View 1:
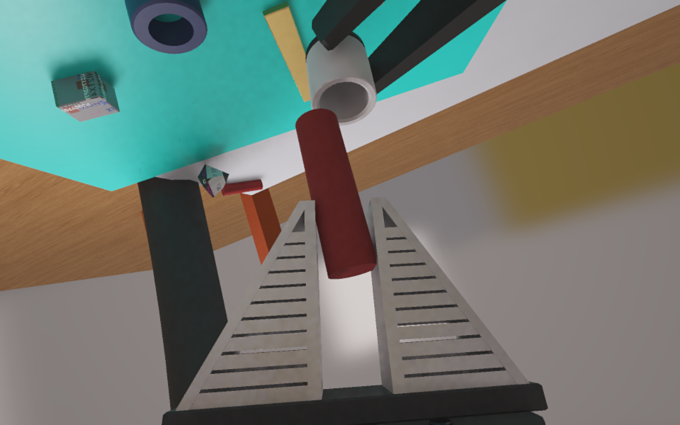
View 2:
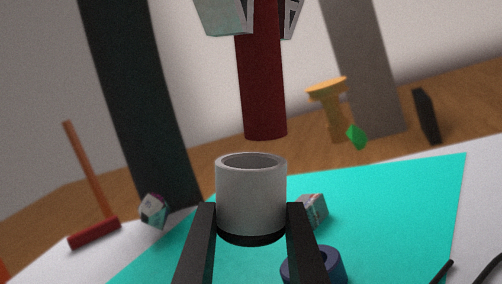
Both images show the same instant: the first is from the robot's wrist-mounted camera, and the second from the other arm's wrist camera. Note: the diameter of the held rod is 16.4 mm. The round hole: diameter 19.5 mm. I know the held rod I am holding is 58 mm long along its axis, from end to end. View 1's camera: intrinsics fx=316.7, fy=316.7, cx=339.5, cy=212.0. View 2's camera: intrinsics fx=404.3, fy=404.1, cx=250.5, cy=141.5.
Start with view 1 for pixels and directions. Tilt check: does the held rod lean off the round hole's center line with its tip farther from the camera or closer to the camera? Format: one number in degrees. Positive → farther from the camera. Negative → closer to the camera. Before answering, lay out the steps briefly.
If it were straight, the held rod would be seen about 49° from end-on
It's seen about 52° from end-on
Its tail end leans 52 - 49 = 3° farther from the camera, so its tip points closer to the camera
=> -3
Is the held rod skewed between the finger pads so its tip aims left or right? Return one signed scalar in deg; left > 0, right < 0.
9
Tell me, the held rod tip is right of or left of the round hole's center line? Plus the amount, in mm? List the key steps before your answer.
Tip at (316, 123), round hole at (344, 103)
Gap along the axis ≈ 7.0 mm
Pushed straight in, it lands at (314, 109)
Its miss has a component of 30.3 px left
Scale that way ≈ 2.57 px/mm
Offset = 30.3 / 2.57 = 11.8 mm
=> Left, 11.8 mm
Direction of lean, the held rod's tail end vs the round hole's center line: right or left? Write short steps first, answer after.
Tip at (316, 123)
50 mm back along its center line: (347, 247)
If it were straight, that would be at (332, 247)
The difference has a component of 14.3 px right
At about 3.14 px/mm, that's 14.3 / 3.14 = 4.6 mm
Its tail end leans asin(4.6 / 50) = 5° that way, so its tip points left
=> Right
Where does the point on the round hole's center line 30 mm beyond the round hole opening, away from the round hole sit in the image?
(356, 168)
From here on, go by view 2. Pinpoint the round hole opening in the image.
(250, 160)
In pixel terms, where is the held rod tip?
(266, 135)
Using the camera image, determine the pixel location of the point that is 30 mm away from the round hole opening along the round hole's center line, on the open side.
(250, 75)
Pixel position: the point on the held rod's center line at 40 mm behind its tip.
(255, 25)
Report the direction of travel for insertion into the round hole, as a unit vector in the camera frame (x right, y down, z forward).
[0.00, 0.98, 0.22]
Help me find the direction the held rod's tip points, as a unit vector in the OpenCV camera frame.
[0.10, 0.96, 0.26]
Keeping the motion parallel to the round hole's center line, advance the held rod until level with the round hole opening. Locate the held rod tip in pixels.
(265, 153)
